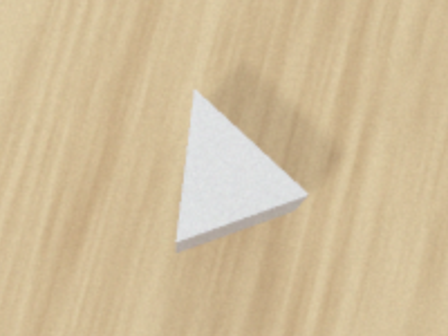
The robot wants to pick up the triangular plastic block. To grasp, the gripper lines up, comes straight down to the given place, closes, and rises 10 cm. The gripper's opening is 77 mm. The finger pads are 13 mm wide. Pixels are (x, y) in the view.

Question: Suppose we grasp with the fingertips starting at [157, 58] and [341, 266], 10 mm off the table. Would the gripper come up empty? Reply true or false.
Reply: false
